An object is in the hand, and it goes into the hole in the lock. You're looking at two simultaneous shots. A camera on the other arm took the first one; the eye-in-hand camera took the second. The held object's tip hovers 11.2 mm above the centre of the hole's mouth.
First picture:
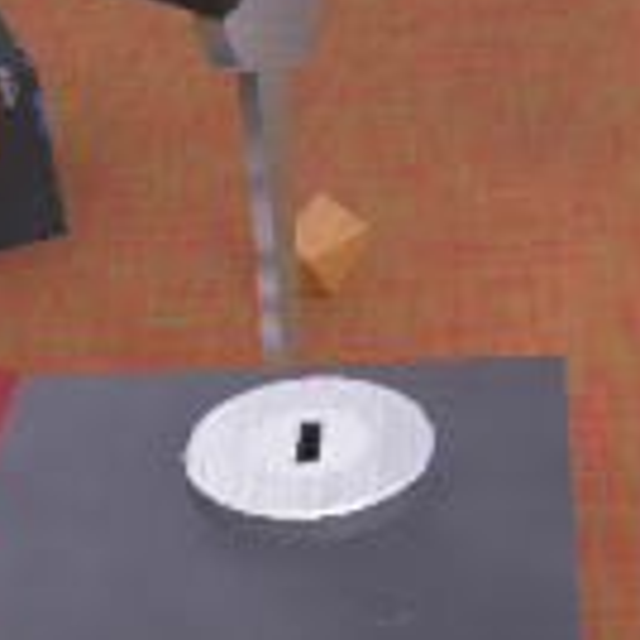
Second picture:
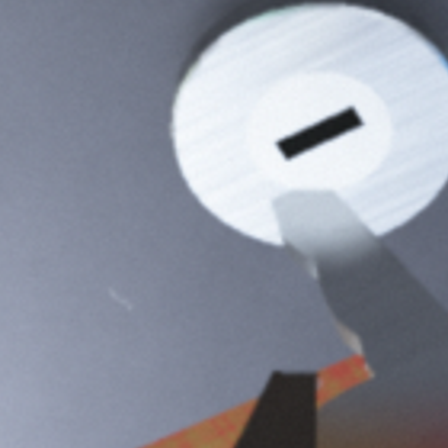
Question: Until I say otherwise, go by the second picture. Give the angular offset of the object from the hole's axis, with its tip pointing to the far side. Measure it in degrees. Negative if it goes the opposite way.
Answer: 9
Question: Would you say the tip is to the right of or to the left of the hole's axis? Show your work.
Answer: Tip at [284, 203], hole at [319, 133]
Gap along the axis ≈ 11.2 mm
Pushed straight in, it lands at [279, 133]
Its miss has a component of 39.3 px left
Scale that way ≈ 10.16 px/mm
Offset = 39.3 / 10.16 = 3.9 mm
Answer: Left
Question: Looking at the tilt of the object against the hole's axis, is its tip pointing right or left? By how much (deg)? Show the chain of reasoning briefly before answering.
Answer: Tip at [284, 203]
30 mm back along its center line: [420, 361]
If it were straight, that would be at [298, 431]
The difference has a component of 127.4 px right
At about 12.47 px/mm, that's 127.4 / 12.47 = 10.2 mm
Its back end leans asin(10.2 / 30) = 20° that way, so its tip points left
Answer: Left, 20°
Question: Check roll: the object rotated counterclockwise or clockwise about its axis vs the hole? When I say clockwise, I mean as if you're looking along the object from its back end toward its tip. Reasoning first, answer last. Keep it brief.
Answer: Across its tip, its midline runs from [272, 208] to [296, 198]
Matched to the hole, that would run from [273, 211] to [294, 195]
So it's rolled about 15° clockwise
Answer: Clockwise
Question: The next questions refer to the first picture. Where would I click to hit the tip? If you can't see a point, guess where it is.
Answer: [280, 371]
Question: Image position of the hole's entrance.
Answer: [309, 442]
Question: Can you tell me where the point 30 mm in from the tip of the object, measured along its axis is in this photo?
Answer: [263, 81]
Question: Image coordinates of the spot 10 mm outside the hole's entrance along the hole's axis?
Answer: [300, 365]
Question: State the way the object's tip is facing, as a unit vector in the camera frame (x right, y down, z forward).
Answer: [0.03, 0.94, 0.35]
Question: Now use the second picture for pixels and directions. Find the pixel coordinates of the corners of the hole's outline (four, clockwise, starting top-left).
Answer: [272, 141], [352, 104], [366, 124], [286, 162]
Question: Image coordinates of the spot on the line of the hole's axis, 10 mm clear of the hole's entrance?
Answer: [324, 195]
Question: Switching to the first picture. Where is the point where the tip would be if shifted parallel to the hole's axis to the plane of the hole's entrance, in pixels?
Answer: [290, 458]
